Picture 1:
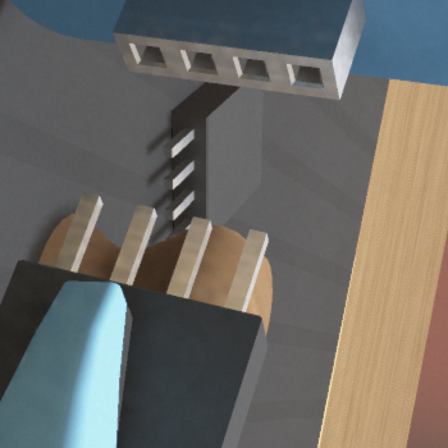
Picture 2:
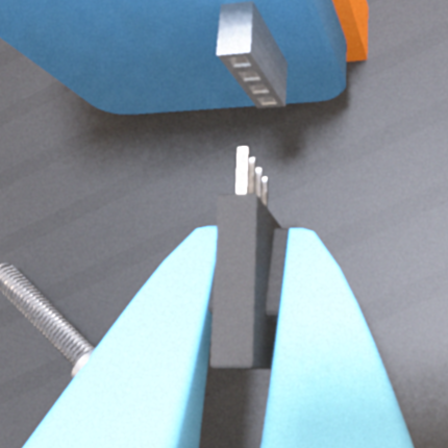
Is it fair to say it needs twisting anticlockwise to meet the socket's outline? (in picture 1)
Yes
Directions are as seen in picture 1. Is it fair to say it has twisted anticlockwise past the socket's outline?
No
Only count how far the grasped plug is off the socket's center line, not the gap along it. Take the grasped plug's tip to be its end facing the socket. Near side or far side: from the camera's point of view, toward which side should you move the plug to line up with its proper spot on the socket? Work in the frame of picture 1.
Near side
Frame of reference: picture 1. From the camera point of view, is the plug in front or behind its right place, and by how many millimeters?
Behind, 0.9 mm
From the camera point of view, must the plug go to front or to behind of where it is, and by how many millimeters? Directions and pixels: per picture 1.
To front, 0.9 mm
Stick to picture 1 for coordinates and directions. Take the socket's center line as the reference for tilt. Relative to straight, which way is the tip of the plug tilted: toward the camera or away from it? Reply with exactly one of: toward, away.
toward
